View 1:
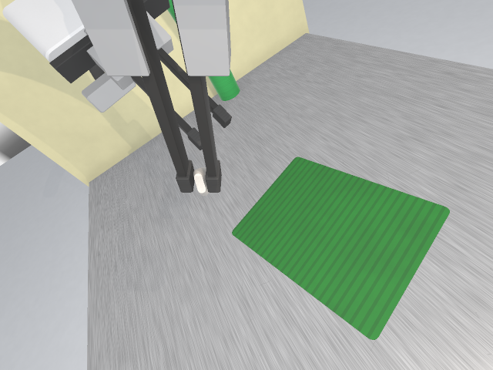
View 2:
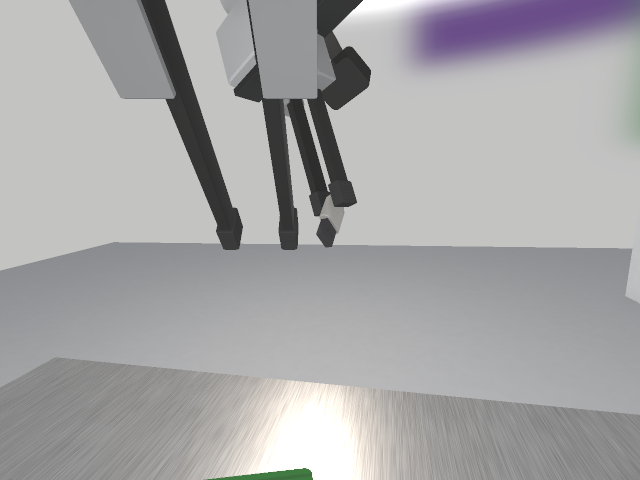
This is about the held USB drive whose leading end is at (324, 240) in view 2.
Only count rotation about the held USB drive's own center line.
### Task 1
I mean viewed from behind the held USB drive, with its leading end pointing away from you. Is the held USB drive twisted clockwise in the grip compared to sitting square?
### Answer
No
